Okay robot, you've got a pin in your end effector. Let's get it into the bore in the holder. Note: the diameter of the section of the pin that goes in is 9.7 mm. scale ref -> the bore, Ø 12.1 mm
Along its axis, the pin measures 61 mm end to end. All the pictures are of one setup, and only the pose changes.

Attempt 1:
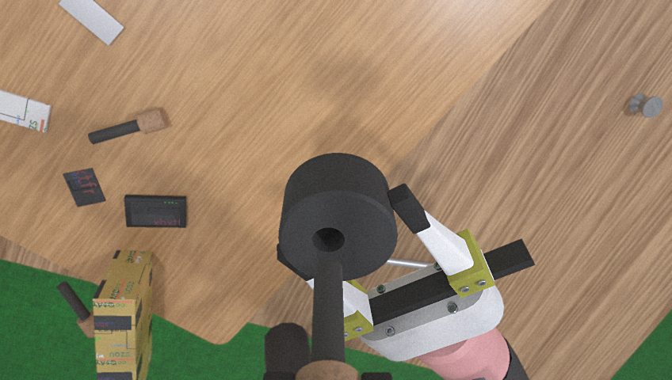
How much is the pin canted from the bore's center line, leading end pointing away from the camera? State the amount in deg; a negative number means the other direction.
0
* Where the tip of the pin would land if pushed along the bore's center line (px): (328, 240)

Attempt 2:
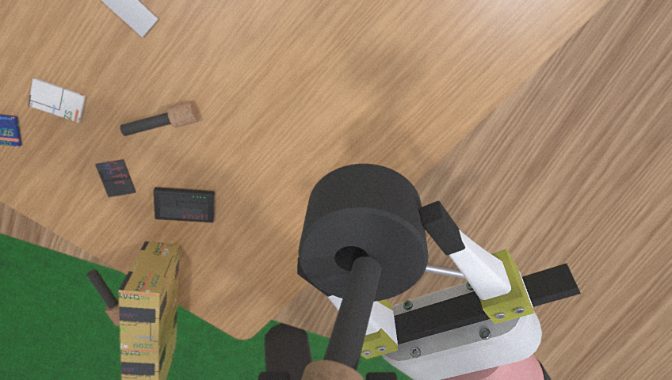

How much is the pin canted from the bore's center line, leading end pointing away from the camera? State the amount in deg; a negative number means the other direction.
-2
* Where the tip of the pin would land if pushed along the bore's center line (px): (367, 260)

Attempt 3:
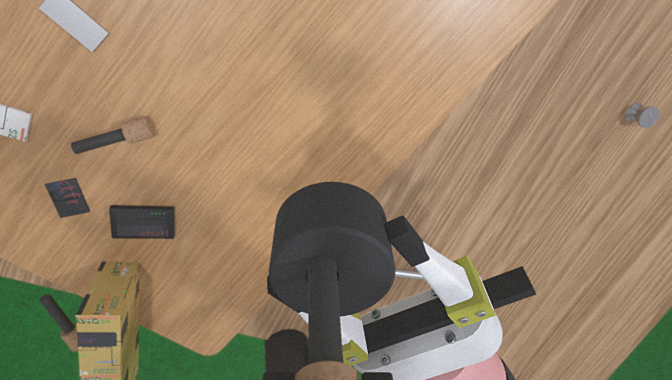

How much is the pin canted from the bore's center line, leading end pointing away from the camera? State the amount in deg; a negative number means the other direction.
-1
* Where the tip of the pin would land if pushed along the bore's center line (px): (322, 265)

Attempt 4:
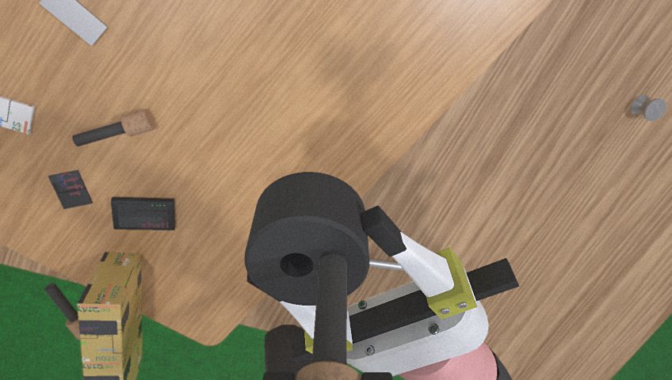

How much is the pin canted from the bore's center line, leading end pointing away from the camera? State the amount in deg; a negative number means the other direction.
-2
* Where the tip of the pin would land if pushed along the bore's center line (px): (333, 256)

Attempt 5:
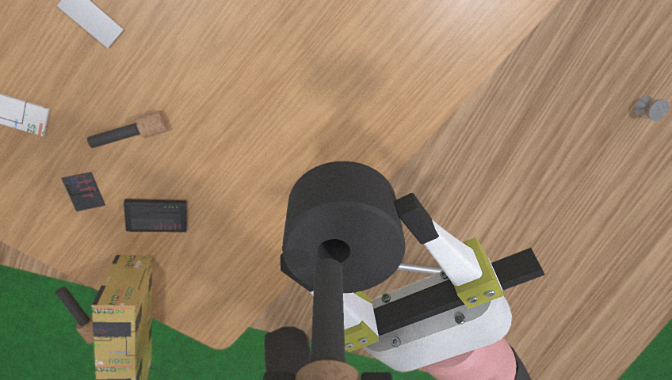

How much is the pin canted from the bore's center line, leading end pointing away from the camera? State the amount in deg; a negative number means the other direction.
0
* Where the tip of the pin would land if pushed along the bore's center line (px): (328, 251)

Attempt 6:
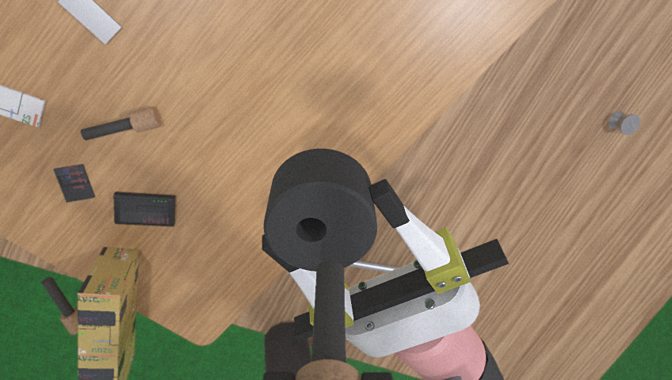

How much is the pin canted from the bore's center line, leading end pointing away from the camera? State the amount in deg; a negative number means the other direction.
0
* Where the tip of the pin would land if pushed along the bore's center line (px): (330, 229)

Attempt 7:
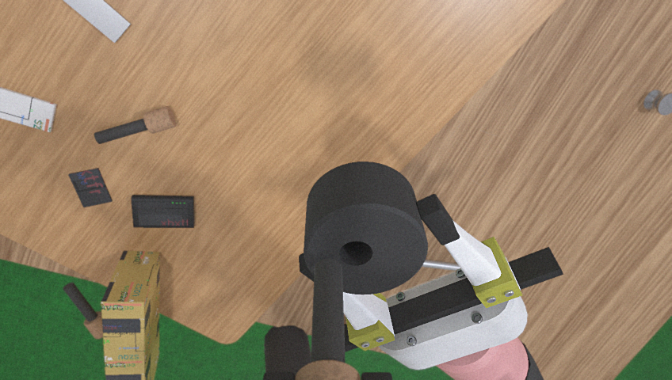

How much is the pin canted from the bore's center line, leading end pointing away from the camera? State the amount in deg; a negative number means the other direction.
1
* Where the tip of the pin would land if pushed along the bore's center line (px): (328, 254)
